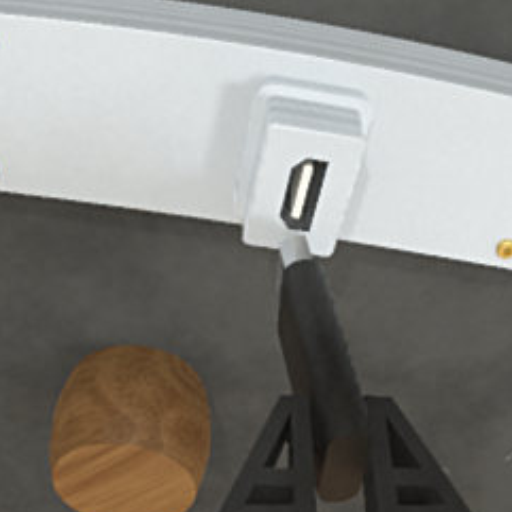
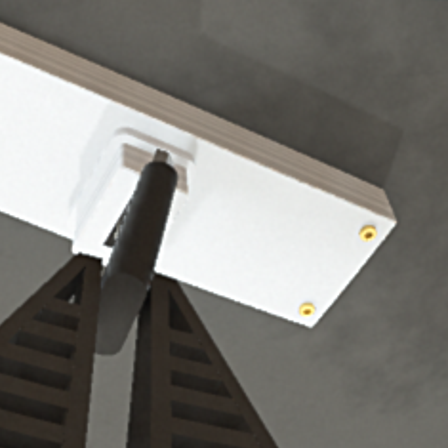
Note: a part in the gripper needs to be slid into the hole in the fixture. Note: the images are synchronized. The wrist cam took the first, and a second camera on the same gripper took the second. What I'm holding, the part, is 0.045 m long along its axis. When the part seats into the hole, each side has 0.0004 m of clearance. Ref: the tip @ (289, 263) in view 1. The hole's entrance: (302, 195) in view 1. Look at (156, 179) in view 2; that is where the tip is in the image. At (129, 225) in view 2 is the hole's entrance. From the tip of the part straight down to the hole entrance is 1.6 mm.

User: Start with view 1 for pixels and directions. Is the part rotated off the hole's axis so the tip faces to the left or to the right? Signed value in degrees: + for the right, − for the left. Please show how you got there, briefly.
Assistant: Tip at (289, 263)
30 mm back along its center line: (324, 392)
If it were straight, that would be at (291, 389)
The difference has a component of 32.8 px to the right
At about 6.34 px/mm, that's 32.8 / 6.34 = 5.2 mm
Its tail end leans asin(5.2 / 30) = 10° that way, so its tip points to the left
Answer: -10

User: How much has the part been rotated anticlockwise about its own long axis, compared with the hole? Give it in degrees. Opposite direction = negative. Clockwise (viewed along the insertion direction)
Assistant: +8

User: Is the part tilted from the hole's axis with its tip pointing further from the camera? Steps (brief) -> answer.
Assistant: If it were straight, the part would be seen about 41° from end-on
It's seen about 44° from end-on
Its tail end leans 44 - 41 = 3° further from the camera, so its tip points nearer to the camera
Answer: no

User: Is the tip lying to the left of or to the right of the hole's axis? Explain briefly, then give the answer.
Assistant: Tip at (289, 263), hole at (302, 195)
Gap along the axis ≈ 1.6 mm
Pushed straight in, it lands at (289, 257)
Its miss has a component of 15.1 px to the left
Scale that way ≈ 5.66 px/mm
Offset = 15.1 / 5.66 = 2.7 mm
Answer: left

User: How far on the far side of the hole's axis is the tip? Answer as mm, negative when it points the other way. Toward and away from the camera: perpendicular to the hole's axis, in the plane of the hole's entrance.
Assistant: +14.1

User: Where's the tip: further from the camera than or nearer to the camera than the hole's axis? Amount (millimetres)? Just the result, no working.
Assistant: 14.1 mm further
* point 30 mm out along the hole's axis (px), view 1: (307, 318)
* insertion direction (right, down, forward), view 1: [0.09, -0.72, 0.69]
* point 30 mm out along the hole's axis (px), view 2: (125, 321)
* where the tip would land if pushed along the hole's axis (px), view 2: (156, 174)

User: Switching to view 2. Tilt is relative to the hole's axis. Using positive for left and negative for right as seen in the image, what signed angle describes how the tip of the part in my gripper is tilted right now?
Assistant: -9°
